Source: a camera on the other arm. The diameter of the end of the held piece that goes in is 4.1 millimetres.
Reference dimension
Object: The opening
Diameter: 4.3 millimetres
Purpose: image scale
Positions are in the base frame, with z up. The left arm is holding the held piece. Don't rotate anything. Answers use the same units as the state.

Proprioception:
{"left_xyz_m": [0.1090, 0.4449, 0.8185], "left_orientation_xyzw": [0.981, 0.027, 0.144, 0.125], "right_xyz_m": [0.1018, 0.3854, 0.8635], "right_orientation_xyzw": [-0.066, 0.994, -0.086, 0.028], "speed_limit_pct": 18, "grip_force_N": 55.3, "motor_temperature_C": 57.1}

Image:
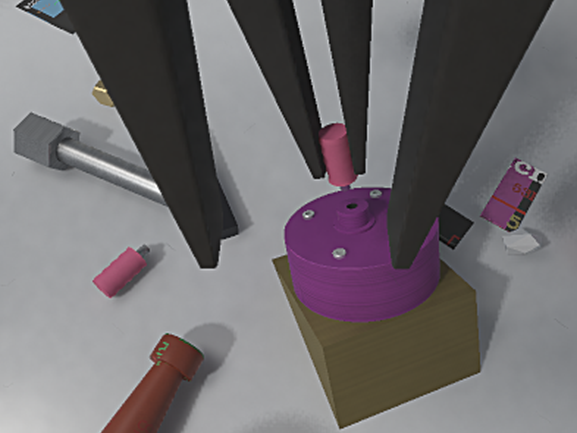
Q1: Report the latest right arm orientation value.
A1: [-0.066, 0.994, -0.086, 0.028]
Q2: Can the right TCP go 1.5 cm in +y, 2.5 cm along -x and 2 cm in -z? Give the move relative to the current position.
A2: [-0.0250, 0.0150, -0.0200]
